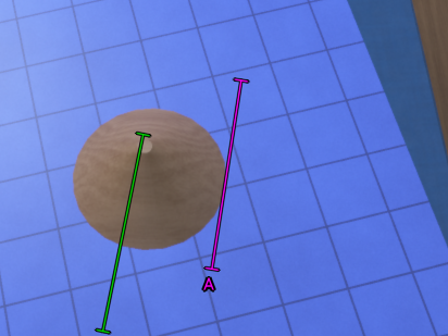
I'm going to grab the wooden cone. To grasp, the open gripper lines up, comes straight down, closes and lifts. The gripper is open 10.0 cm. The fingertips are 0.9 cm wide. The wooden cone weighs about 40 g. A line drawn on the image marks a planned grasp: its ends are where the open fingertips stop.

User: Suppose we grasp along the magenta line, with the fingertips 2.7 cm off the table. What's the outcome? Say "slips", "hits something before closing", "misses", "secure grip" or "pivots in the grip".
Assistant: misses
